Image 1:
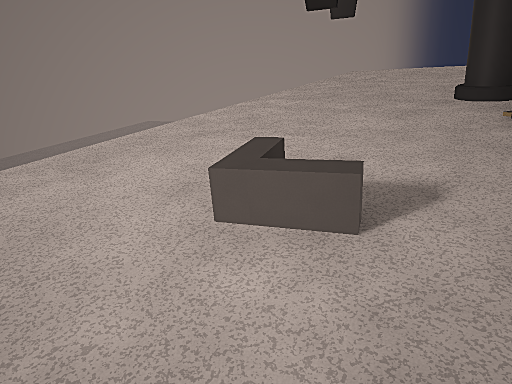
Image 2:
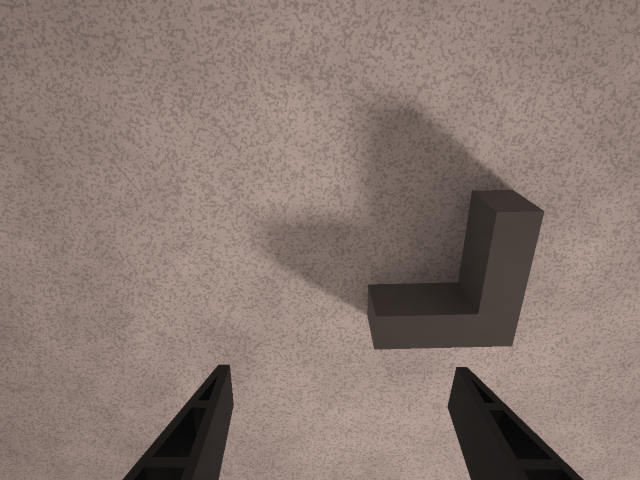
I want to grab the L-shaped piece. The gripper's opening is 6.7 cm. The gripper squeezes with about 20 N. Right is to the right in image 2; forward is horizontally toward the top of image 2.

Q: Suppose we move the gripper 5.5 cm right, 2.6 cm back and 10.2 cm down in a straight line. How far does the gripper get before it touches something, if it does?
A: About 8.8 cm
